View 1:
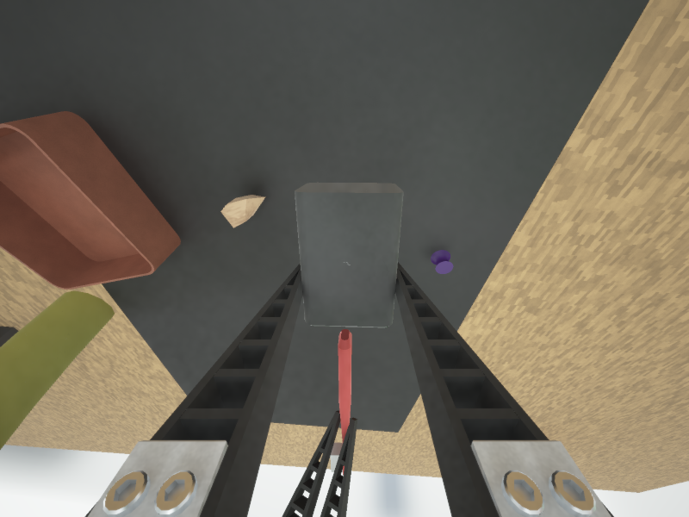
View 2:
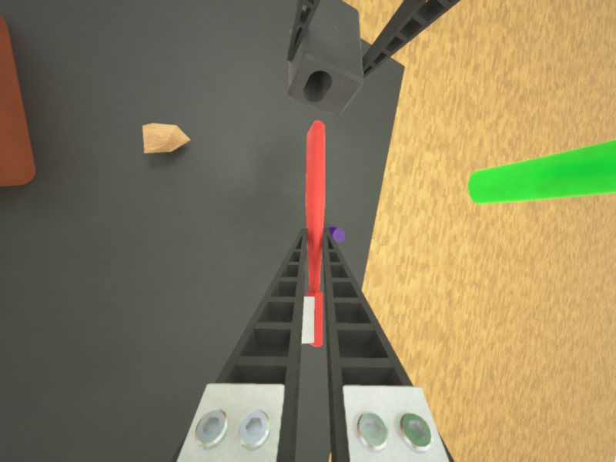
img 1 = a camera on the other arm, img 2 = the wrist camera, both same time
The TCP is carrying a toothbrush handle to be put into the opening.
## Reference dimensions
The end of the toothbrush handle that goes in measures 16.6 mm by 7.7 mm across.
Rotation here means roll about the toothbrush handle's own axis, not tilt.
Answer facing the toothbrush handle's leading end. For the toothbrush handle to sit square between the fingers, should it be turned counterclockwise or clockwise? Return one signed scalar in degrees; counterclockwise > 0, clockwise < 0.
-25

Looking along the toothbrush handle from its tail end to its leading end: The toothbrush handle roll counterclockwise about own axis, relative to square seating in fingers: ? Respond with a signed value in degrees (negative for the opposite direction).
-25
